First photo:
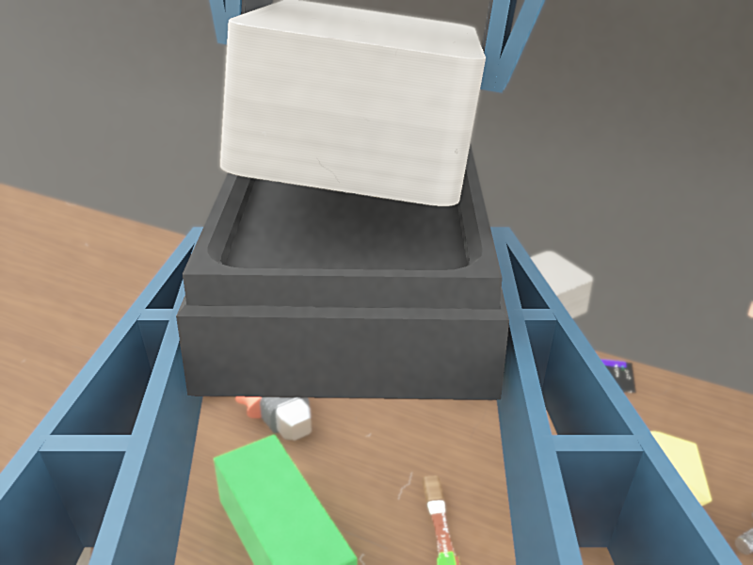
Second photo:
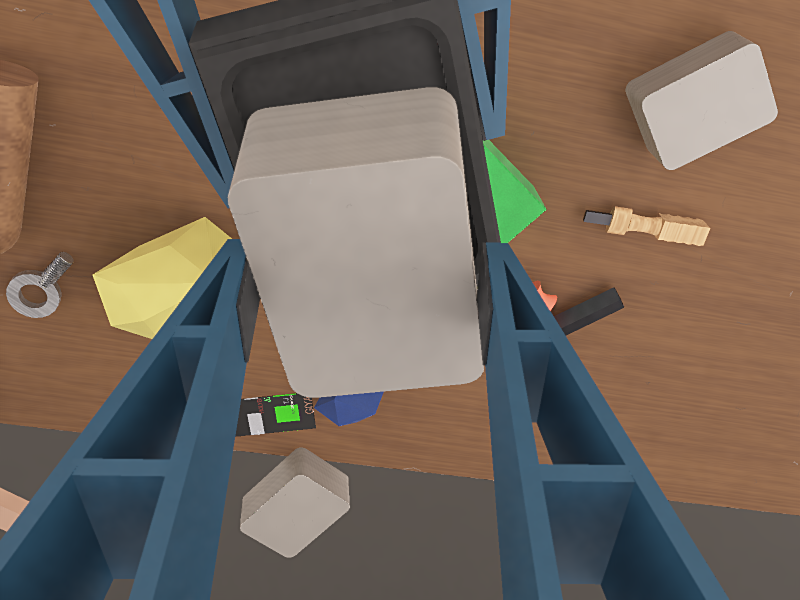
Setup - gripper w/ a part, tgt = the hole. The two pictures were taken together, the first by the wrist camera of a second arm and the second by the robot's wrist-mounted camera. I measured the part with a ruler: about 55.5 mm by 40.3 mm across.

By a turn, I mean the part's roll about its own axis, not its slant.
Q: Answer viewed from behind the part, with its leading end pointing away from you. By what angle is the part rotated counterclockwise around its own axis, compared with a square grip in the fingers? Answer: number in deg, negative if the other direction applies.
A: 9
